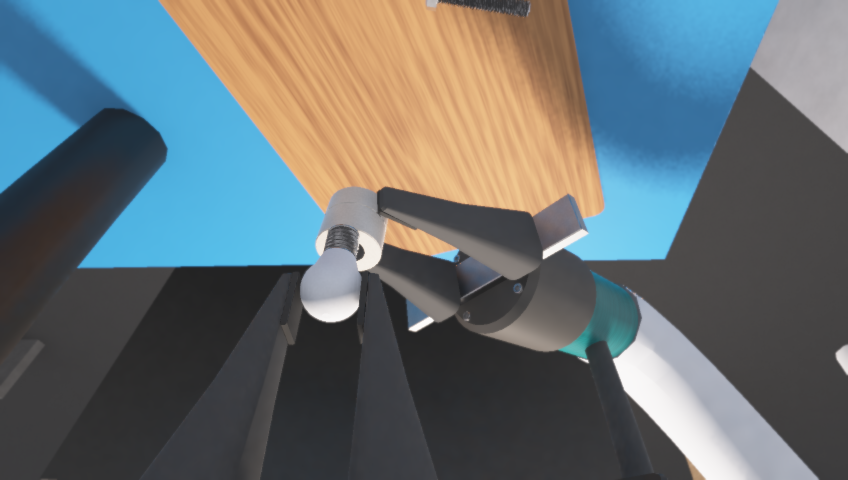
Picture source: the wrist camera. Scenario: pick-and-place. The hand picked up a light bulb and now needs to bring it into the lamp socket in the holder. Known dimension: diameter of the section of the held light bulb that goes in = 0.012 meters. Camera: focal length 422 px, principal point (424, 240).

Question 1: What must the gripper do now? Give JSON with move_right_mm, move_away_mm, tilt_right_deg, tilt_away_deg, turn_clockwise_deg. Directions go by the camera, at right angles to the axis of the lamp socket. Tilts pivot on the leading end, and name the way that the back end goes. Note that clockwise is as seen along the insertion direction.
{"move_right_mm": 3.0, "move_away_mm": 8.6, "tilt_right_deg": -3, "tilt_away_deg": 0, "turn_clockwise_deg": 0}
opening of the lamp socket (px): (348, 250)
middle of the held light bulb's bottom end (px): (344, 234)
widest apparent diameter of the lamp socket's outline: 34 px
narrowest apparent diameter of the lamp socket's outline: 22 px
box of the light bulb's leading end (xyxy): [328, 223, 359, 245]
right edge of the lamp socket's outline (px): (364, 254)
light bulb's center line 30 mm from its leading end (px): (329, 302)
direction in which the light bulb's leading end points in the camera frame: [0.02, -0.73, 0.69]
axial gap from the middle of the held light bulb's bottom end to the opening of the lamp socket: 1 mm
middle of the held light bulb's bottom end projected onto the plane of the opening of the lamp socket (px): (344, 233)
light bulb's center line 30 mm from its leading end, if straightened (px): (324, 301)
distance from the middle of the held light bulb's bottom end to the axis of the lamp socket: 9 mm
